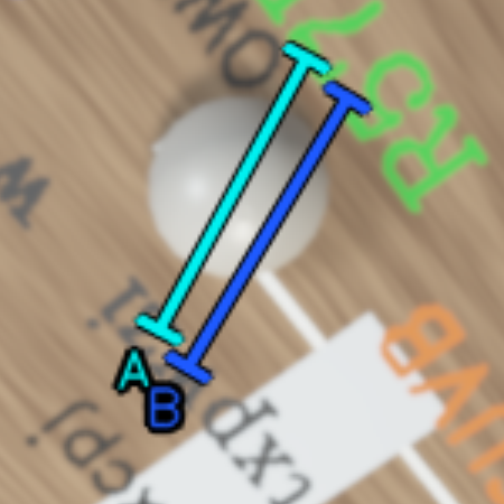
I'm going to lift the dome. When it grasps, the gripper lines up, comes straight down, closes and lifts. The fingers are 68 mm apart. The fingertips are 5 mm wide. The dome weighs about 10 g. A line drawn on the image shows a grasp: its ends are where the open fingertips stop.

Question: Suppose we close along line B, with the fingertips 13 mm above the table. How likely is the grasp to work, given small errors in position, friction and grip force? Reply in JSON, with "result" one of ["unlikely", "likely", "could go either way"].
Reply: {"result": "unlikely"}
